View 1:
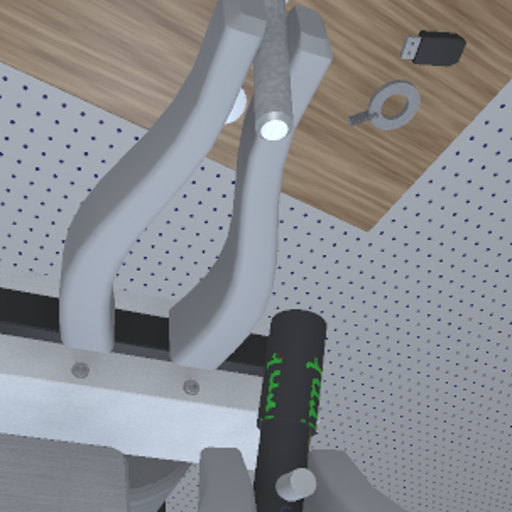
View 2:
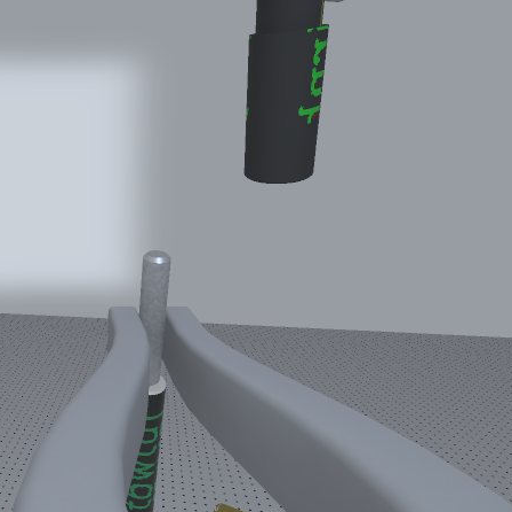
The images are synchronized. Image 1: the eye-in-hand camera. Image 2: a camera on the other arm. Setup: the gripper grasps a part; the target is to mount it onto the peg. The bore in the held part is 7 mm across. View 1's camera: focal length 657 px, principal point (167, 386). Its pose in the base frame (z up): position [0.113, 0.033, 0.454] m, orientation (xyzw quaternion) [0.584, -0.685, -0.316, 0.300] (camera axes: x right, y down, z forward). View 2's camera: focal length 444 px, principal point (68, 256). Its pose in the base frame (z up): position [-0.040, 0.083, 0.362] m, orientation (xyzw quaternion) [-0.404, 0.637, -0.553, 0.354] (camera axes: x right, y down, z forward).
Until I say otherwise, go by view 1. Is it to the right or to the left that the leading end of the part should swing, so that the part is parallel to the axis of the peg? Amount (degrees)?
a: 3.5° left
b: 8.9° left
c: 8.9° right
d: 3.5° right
b
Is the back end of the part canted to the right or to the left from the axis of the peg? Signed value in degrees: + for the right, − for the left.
-8.9
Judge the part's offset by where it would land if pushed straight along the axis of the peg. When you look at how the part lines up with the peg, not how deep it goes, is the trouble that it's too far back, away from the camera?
Yes
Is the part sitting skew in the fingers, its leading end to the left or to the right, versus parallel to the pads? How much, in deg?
9.7° right
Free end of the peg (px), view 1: (274, 130)
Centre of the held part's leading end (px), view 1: (298, 322)
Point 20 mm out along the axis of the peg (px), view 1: (279, 221)
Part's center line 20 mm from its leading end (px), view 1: (287, 416)
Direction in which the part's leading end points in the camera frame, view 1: [0.18, -0.91, 0.38]
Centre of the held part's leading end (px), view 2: (277, 174)
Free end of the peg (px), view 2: (157, 253)
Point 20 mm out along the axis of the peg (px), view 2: (164, 170)
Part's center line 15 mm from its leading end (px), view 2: (284, 82)
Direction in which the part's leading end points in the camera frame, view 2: [0.14, 0.89, 0.44]
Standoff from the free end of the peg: 24 mm
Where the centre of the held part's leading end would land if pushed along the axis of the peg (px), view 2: (255, 297)
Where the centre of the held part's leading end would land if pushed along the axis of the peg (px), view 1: (292, 224)
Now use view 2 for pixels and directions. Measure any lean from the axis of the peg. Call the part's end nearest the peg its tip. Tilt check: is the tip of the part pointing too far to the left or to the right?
right
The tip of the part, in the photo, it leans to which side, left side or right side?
right
